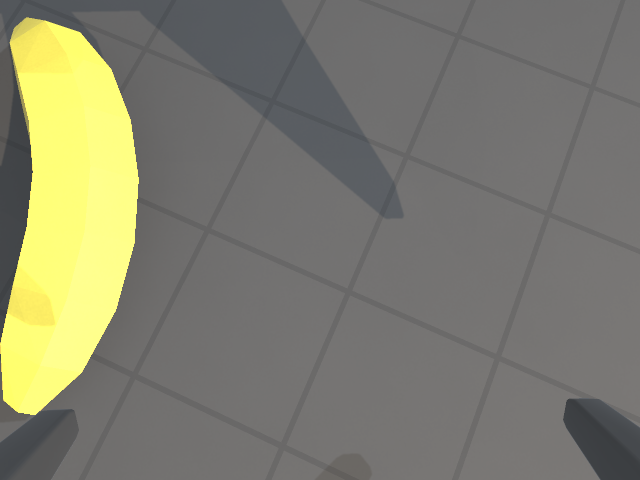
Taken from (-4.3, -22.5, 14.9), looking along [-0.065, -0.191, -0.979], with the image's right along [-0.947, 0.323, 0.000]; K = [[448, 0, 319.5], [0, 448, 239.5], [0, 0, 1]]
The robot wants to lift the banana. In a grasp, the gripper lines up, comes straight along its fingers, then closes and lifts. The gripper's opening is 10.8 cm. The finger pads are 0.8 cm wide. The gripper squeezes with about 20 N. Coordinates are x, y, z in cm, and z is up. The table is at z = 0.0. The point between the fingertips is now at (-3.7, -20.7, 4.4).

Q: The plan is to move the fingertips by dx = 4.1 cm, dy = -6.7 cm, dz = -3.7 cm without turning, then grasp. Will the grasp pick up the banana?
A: Yes

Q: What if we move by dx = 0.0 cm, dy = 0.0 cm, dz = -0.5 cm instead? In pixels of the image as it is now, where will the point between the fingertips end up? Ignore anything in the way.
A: (321, 413)
